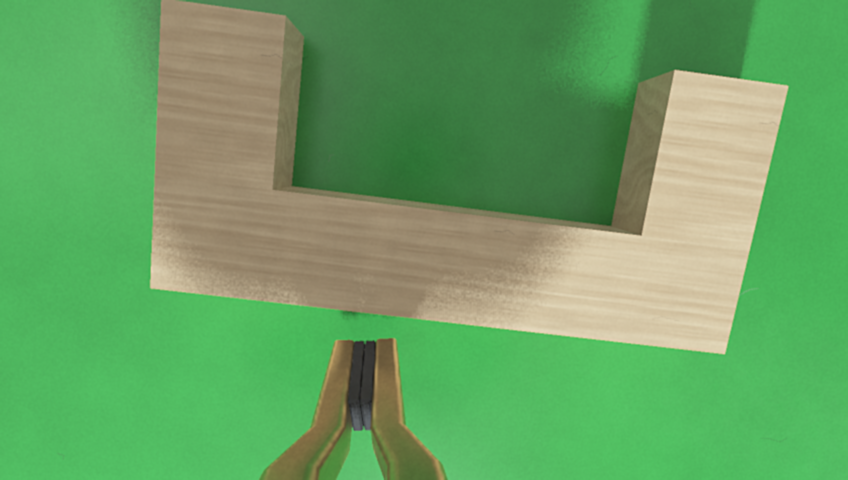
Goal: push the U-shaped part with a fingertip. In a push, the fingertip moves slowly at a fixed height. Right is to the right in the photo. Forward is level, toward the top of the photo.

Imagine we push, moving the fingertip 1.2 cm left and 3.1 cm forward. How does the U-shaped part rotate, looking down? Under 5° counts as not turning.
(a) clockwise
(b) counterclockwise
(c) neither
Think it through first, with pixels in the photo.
The push goes from (366, 354) to (306, 217).
In the photo, it goes mostly up.
The center of mass is at (455, 217).
The push's line passes left of the center of mass.
Pushing up, left of the center of mass, turns it clockwise.
Answer: a
